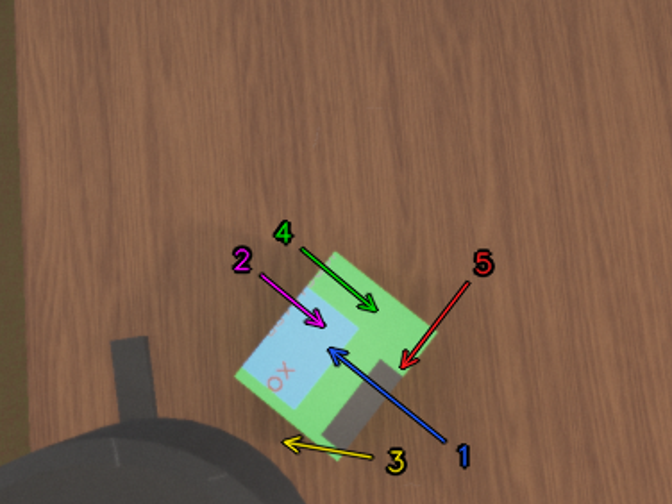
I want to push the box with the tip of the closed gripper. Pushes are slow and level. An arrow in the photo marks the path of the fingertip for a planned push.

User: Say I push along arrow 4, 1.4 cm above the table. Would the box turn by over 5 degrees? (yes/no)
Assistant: yes
